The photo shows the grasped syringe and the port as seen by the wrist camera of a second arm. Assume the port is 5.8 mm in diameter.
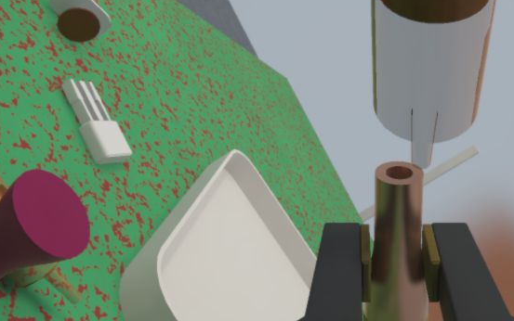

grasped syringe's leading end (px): (421, 161)
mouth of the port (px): (399, 172)
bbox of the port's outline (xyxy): [385, 166, 413, 179]
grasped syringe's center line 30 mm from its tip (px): (428, 54)
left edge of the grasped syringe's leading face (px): (411, 160)
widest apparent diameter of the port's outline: 28 px
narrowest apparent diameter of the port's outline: 13 px
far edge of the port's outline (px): (399, 166)
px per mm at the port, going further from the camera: 2.3
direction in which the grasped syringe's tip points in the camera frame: [0.04, 0.71, 0.70]
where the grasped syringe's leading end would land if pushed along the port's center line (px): (420, 179)
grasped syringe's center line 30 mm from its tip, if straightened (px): (426, 17)
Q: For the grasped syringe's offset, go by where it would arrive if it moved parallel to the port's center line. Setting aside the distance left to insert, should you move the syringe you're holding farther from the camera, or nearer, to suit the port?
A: Farther
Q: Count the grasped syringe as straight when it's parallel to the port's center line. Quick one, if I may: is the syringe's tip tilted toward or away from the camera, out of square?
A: Away
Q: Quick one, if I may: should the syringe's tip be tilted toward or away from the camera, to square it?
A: Toward
